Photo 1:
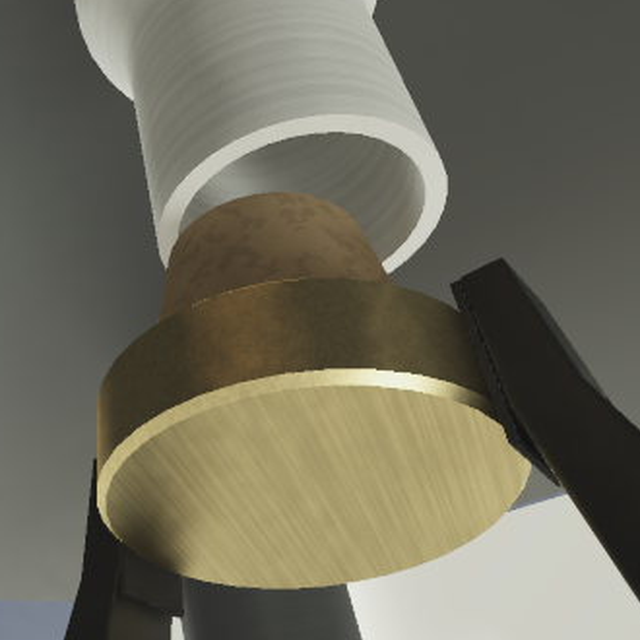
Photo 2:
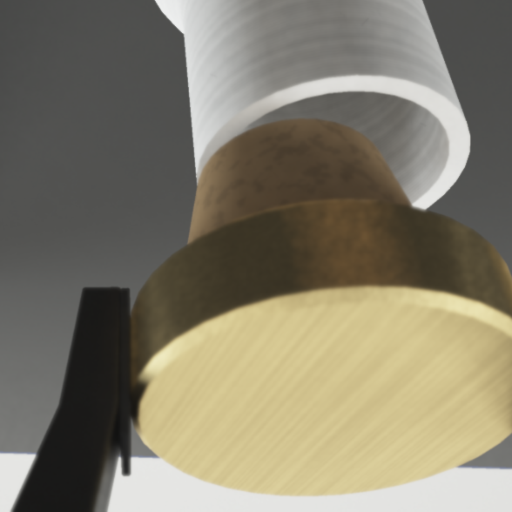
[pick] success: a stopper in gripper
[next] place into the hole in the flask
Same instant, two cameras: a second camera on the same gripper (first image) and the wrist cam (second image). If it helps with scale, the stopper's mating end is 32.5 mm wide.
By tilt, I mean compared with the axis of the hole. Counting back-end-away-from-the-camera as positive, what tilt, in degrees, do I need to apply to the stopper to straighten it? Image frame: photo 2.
6 degrees
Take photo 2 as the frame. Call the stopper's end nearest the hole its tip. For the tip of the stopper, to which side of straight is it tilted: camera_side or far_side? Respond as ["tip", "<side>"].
["tip", "far_side"]
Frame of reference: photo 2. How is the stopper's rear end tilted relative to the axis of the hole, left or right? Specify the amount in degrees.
1° right
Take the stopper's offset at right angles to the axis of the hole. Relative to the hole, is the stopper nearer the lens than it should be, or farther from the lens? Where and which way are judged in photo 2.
Nearer
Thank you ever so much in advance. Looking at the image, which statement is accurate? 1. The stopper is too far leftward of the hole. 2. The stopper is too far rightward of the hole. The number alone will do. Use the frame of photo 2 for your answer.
1
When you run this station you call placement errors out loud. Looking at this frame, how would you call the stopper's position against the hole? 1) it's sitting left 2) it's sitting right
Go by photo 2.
1
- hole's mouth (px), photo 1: (300, 224)
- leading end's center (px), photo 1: (265, 264)
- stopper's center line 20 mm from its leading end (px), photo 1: (287, 387)
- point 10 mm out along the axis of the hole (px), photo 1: (318, 283)
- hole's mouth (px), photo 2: (330, 170)
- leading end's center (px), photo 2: (290, 188)
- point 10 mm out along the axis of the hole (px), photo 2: (342, 228)
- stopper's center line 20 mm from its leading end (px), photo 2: (311, 304)
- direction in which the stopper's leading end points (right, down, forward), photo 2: [0.00, -0.72, 0.70]
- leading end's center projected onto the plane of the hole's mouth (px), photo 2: (287, 170)
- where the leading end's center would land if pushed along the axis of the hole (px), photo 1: (261, 247)
